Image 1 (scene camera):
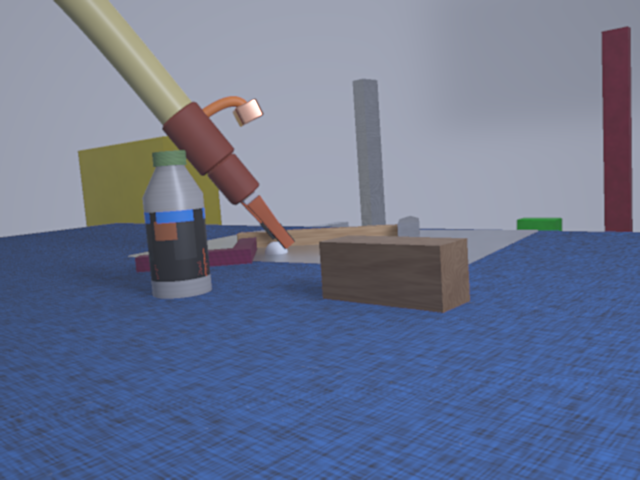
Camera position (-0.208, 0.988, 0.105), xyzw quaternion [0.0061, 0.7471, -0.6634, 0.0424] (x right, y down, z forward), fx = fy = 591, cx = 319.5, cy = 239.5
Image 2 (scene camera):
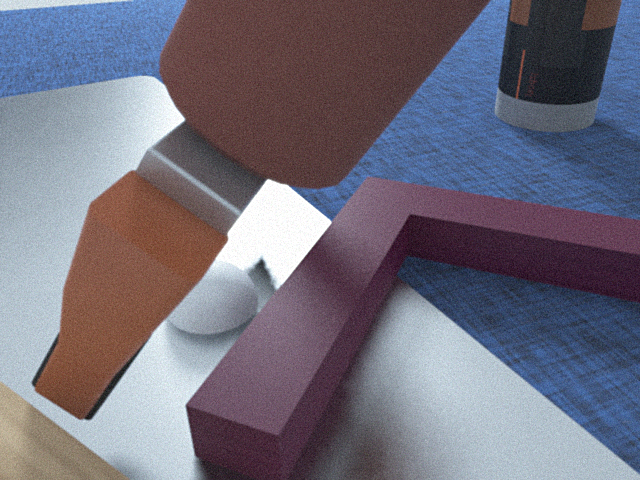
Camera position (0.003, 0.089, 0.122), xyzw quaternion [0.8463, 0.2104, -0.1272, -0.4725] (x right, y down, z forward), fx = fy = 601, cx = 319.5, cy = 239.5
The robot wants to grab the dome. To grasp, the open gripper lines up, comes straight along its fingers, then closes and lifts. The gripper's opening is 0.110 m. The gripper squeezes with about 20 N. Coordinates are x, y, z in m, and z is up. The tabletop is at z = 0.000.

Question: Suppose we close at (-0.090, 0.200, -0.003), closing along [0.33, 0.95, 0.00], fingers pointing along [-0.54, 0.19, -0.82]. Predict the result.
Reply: A finger hits the hammer on the way in.
